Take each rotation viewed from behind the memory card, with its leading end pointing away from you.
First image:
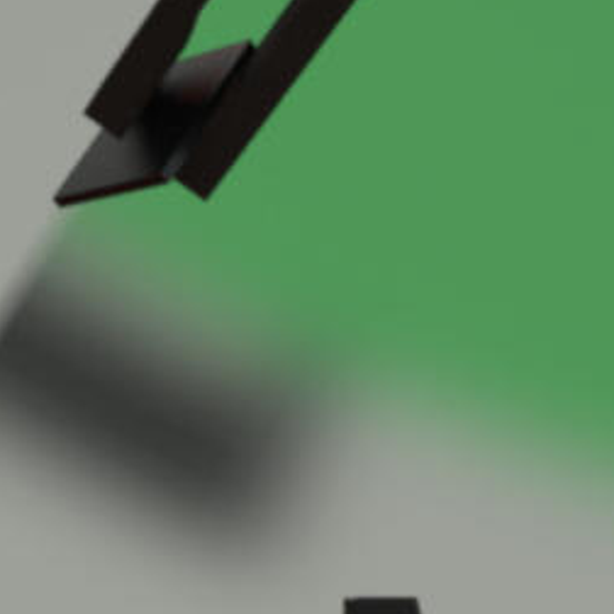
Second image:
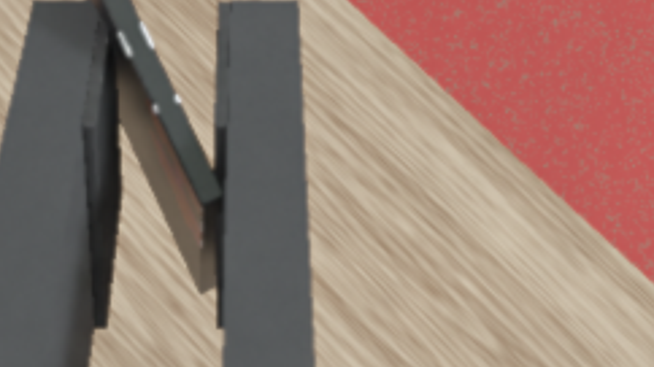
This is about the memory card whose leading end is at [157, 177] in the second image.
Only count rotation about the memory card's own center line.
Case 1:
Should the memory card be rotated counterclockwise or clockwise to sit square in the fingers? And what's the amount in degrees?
clockwise, 26°
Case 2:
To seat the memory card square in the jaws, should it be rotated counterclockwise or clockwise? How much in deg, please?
clockwise, 26°
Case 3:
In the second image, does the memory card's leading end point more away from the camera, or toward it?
away
